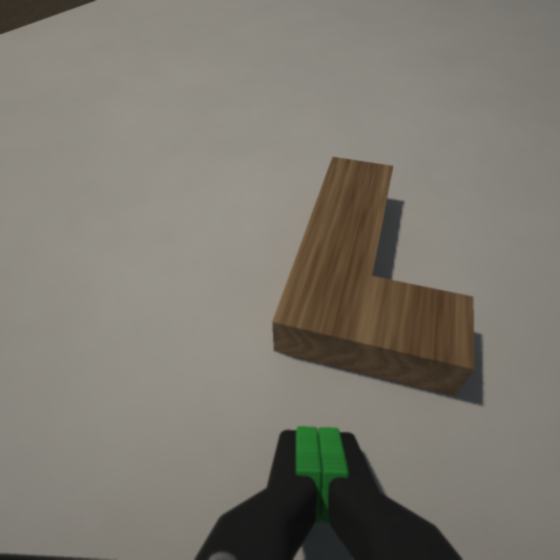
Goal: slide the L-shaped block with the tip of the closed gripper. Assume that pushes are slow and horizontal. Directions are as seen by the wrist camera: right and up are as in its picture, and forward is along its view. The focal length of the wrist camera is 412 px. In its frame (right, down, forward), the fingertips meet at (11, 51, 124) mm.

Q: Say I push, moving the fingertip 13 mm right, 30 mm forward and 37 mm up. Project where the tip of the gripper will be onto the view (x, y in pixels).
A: (345, 317)

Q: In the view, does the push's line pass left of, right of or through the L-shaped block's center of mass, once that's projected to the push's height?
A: Through it

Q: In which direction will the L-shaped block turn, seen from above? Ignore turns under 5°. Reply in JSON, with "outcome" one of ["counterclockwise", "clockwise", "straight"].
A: {"outcome": "straight"}

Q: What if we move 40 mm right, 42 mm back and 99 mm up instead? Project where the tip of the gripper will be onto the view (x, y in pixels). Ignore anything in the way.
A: (540, 31)

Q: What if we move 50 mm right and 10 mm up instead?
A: (482, 415)
